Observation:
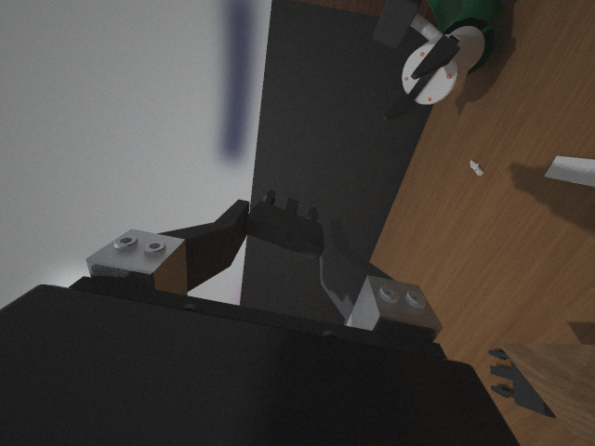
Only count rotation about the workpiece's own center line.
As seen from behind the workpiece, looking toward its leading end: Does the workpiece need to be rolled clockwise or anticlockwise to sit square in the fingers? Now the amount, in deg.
anticlockwise, 11 deg

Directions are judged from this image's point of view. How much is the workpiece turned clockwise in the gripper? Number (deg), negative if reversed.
+11
